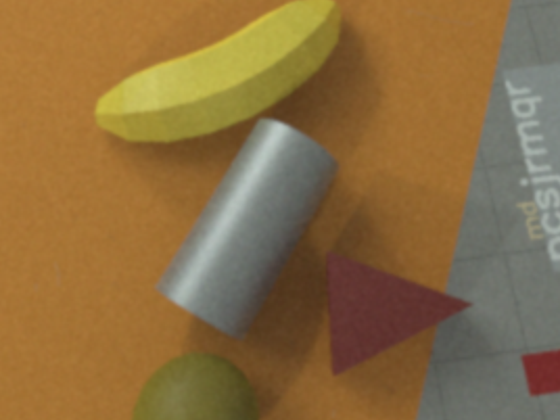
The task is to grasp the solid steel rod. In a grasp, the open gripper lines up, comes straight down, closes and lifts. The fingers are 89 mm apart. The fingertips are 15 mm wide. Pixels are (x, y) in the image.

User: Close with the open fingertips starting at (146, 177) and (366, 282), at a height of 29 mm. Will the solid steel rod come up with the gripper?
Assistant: No
